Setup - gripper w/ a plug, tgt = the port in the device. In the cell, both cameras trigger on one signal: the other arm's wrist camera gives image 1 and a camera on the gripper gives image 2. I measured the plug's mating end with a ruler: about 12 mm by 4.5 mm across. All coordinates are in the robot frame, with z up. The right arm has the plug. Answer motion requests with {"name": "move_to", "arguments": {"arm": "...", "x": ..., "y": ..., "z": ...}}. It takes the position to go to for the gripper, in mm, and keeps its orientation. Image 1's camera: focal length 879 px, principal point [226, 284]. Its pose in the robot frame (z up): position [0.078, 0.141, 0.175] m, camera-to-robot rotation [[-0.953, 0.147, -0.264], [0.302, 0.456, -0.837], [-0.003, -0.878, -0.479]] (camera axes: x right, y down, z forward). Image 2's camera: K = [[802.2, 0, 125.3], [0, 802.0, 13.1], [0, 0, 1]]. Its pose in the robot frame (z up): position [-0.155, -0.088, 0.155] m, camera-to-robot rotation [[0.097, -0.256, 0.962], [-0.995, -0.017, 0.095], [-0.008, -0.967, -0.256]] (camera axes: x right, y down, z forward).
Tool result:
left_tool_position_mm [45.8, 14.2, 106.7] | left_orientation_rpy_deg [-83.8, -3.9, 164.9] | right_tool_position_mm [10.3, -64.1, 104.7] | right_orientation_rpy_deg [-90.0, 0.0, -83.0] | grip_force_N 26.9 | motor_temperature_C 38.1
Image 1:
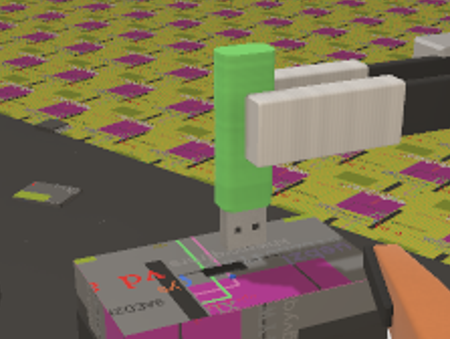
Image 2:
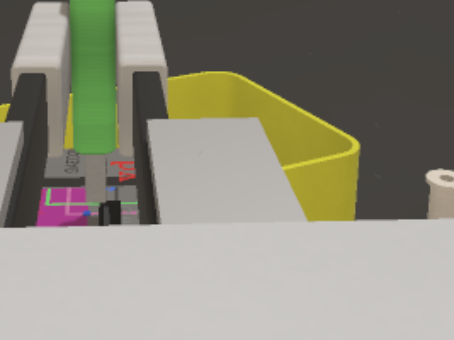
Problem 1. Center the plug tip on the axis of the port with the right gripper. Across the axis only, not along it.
{"name": "move_to", "arguments": {"arm": "right", "x": 15.0, "y": -66.6, "z": 104.7}}
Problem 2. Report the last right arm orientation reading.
[-90.0, 0.0, -83.0]
